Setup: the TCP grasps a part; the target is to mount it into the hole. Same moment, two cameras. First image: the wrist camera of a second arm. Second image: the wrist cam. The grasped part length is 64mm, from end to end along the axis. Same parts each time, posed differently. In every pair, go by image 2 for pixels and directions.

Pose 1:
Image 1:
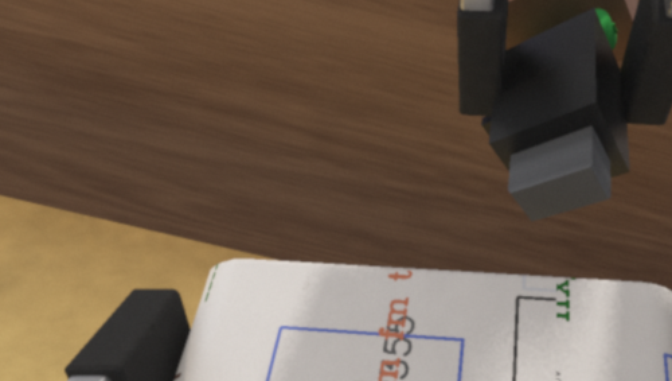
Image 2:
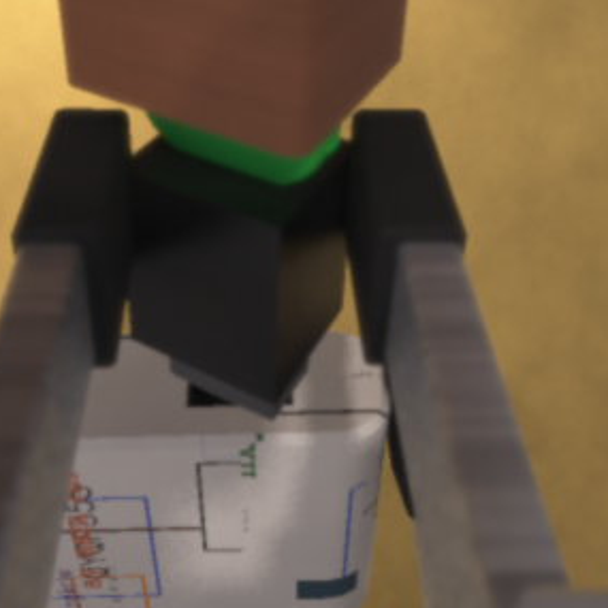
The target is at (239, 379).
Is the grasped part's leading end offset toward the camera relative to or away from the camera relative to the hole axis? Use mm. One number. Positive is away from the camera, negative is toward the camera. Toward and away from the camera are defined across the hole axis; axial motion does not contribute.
-11.7
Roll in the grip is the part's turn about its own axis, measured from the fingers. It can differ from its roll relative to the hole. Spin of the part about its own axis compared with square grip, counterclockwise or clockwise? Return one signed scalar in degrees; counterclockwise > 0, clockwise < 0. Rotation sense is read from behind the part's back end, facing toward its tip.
-30.9
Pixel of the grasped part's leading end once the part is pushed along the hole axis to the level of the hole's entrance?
(241, 446)

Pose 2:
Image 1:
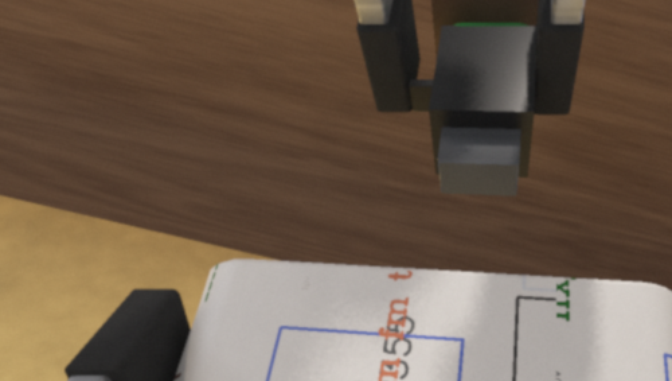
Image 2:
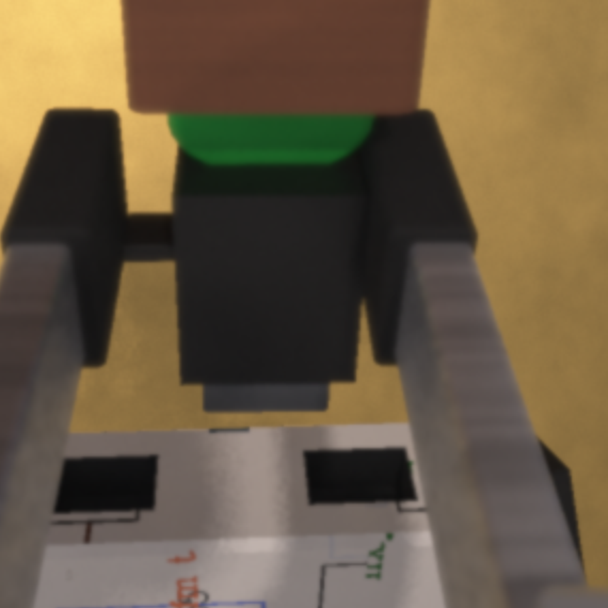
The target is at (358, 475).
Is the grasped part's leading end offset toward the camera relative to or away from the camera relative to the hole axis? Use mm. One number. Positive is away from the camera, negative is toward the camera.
-6.9
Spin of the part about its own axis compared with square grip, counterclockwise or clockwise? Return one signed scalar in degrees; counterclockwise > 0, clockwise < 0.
0.4
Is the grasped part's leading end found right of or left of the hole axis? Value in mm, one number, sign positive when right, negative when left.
-13.8
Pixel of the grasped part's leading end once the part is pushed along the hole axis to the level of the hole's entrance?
(262, 506)

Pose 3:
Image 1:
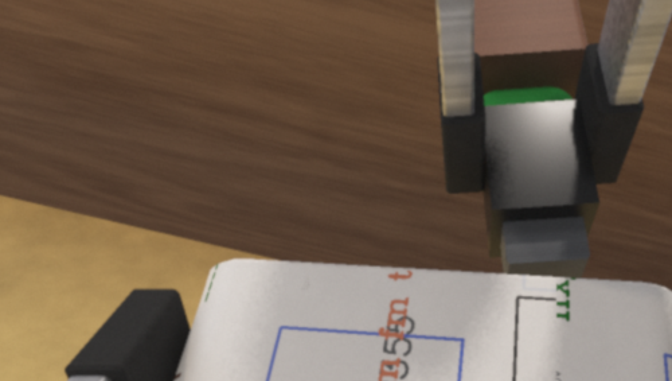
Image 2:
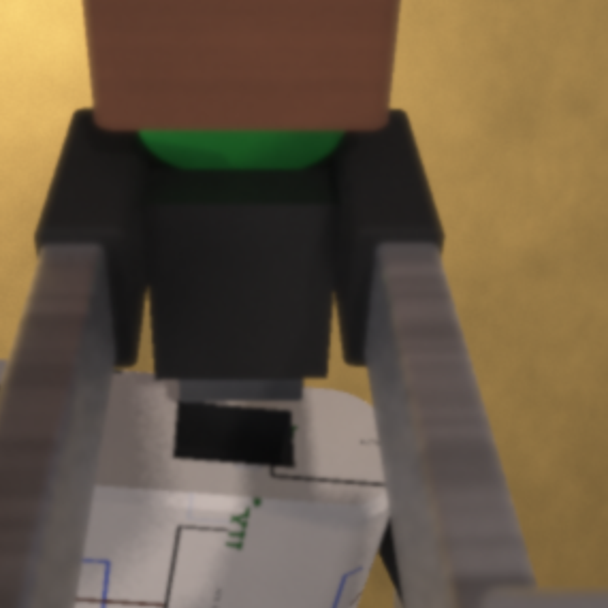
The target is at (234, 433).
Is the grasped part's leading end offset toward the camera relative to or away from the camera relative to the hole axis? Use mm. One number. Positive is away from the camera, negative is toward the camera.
2.6
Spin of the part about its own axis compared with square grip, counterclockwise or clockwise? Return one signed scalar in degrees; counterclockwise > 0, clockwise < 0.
0.0
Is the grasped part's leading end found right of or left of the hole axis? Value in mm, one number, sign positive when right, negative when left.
-0.6
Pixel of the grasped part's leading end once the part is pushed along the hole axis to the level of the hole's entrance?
(232, 417)

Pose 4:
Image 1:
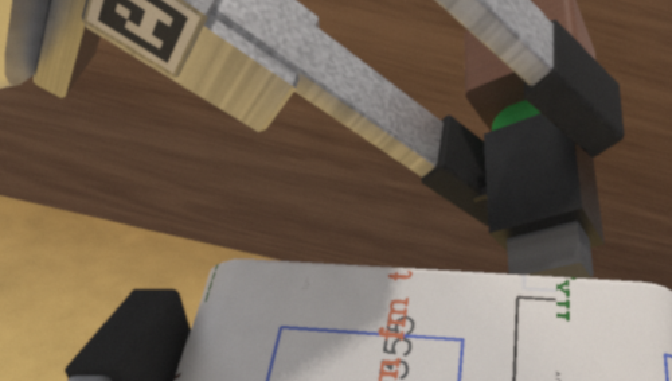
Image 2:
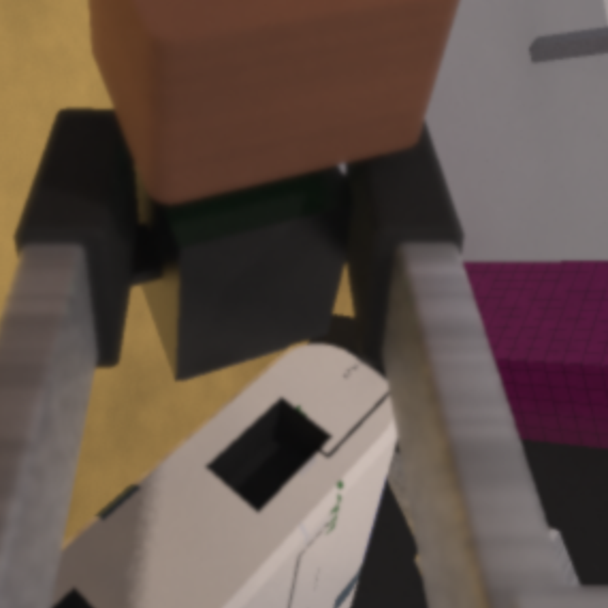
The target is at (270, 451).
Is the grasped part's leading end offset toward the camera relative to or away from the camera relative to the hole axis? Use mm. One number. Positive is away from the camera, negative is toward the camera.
8.5
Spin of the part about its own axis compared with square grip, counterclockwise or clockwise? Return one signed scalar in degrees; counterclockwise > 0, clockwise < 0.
20.9
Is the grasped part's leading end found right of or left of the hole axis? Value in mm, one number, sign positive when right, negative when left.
-8.0
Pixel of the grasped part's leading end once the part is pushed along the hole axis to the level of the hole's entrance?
(220, 394)

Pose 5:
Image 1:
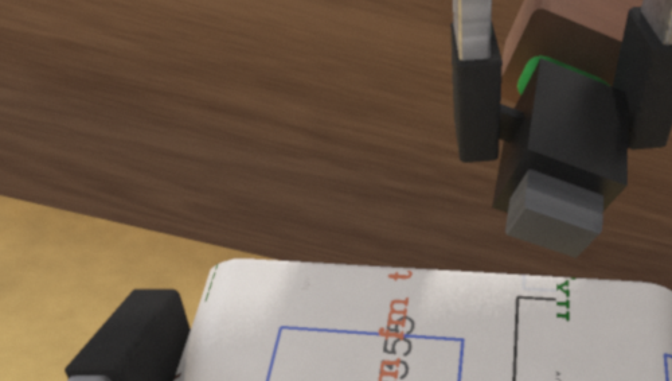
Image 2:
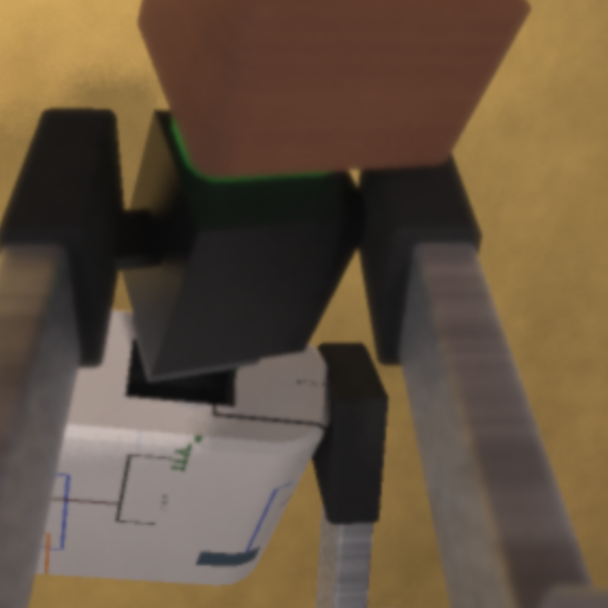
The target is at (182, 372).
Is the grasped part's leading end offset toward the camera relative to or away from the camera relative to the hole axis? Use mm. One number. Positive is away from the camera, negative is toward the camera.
-3.3
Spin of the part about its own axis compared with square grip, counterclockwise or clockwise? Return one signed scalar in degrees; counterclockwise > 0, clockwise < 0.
18.7
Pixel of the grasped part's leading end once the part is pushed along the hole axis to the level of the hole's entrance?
(182, 393)
